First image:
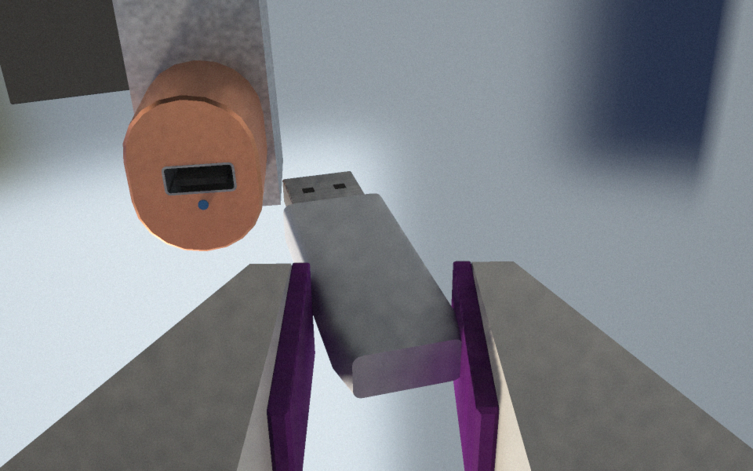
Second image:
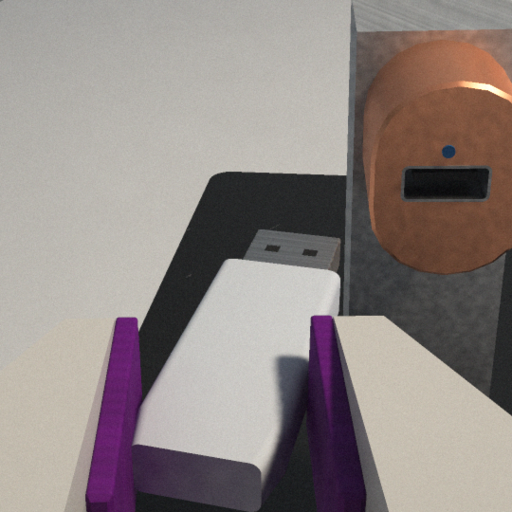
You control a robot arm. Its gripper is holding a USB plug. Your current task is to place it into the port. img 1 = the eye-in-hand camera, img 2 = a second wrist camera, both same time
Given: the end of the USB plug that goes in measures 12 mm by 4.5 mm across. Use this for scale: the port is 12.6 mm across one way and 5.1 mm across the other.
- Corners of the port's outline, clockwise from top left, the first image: (163, 168), (231, 164), (234, 188), (167, 193)
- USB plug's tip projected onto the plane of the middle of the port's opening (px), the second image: (299, 204)
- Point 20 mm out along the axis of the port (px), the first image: (186, 229)
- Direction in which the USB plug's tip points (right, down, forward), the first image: [-0.27, -0.46, 0.84]
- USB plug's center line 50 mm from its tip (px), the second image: (200, 465)
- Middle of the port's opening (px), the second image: (445, 183)
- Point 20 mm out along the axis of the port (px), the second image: (463, 243)
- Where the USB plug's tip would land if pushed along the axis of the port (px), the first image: (316, 153)
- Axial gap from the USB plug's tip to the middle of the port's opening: 14 mm
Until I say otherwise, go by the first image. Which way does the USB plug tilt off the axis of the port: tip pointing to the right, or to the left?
Left
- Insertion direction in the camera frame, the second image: [0.08, -0.49, 0.87]
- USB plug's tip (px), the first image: (317, 186)
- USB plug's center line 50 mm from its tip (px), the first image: (403, 358)
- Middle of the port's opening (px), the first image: (199, 178)
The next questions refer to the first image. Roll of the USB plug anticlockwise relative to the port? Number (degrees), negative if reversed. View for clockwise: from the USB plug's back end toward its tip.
-2
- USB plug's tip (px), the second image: (299, 246)
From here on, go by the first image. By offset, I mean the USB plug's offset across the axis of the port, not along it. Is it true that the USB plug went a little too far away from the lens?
No
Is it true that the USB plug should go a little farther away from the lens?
Yes
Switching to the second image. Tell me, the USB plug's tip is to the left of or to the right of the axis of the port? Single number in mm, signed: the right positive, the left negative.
-23
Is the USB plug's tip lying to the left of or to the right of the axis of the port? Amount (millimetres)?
Left, 23 mm
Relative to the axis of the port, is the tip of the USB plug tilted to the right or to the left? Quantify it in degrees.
Right, 11°
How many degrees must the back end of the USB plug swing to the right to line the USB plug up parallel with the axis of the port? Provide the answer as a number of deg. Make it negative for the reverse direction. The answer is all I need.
11
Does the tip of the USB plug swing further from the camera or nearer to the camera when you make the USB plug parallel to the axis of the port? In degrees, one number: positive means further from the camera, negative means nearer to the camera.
-2
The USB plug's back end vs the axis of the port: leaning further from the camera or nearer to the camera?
Nearer
